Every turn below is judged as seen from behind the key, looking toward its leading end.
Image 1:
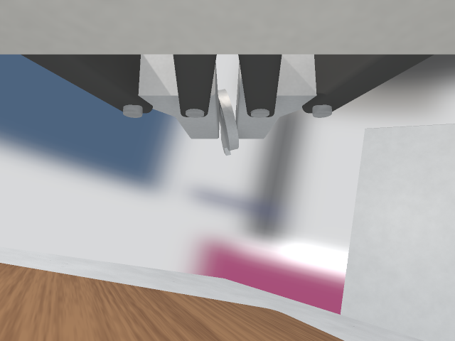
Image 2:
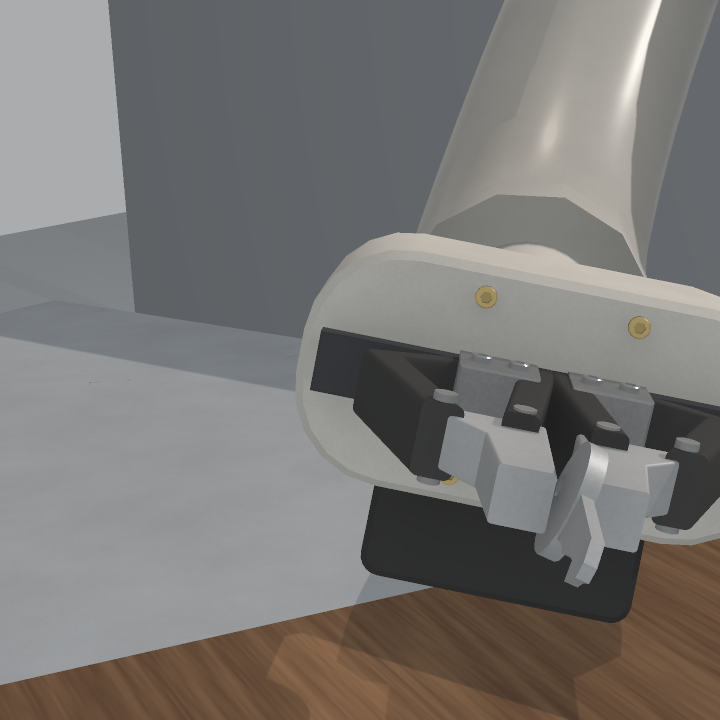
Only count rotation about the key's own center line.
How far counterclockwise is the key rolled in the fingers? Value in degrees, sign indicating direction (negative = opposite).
+15
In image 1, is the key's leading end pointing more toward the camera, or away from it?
away
